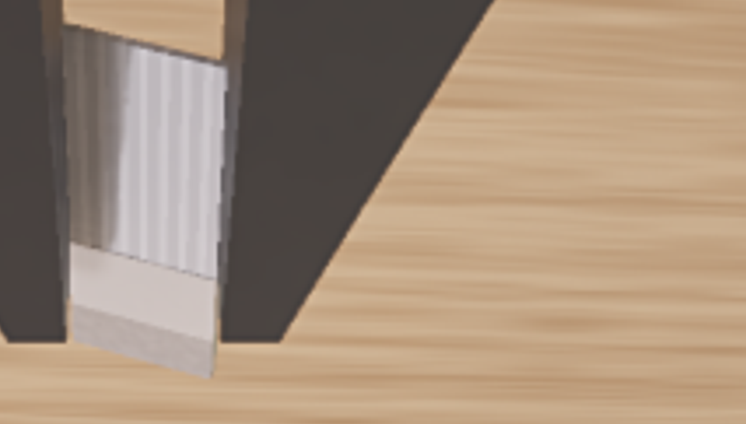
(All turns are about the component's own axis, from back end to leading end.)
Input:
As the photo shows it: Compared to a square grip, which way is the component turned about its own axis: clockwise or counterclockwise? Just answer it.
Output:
Clockwise
